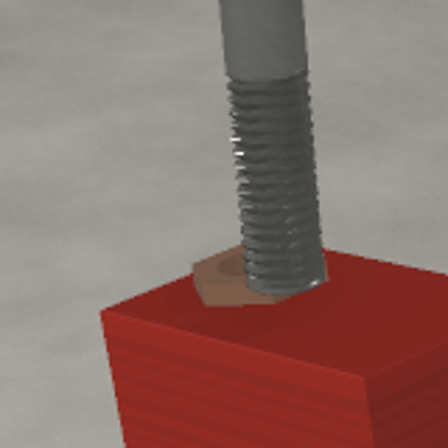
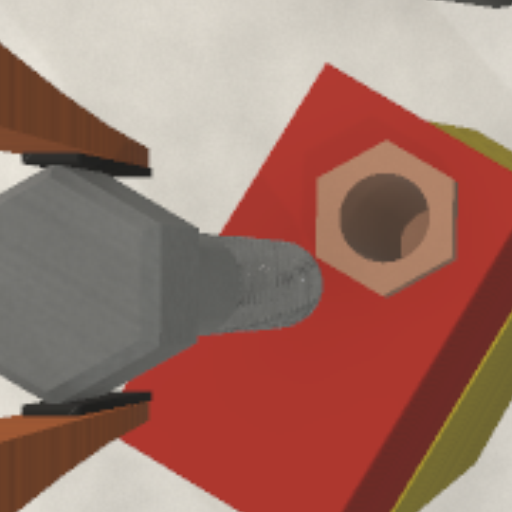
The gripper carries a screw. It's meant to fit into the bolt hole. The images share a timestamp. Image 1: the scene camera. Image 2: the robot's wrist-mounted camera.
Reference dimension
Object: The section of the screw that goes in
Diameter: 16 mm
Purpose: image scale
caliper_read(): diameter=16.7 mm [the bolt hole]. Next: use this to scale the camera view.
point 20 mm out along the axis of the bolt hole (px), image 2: (356, 202)
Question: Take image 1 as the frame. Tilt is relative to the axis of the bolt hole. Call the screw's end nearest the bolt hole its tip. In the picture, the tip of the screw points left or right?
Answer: left
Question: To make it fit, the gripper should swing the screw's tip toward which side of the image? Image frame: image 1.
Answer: Right
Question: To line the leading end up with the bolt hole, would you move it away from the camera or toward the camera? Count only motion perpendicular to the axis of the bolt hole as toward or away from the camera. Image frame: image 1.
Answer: away
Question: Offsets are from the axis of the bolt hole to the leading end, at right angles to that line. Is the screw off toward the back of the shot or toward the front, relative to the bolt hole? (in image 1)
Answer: Toward the front
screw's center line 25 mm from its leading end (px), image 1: (274, 157)
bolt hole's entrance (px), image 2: (384, 217)
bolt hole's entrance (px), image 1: (257, 262)
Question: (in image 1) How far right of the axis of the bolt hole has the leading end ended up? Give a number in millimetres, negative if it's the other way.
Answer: 4.8
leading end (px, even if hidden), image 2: (281, 284)
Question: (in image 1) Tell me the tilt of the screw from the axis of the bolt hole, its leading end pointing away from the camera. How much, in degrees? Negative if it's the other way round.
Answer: 2
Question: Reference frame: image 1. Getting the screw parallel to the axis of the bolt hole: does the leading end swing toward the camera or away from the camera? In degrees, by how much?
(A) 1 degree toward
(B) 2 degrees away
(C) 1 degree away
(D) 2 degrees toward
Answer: D
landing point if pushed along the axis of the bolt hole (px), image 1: (287, 291)
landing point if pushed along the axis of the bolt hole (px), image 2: (284, 285)
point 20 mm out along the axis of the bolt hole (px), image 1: (241, 165)
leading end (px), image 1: (285, 282)
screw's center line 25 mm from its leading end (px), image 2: (232, 284)
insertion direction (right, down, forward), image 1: [0.15, 0.91, 0.38]
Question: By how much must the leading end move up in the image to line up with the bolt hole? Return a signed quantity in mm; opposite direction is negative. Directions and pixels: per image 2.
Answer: 17.9
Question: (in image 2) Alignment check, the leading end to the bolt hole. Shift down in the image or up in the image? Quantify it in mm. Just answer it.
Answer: 17.9 mm up
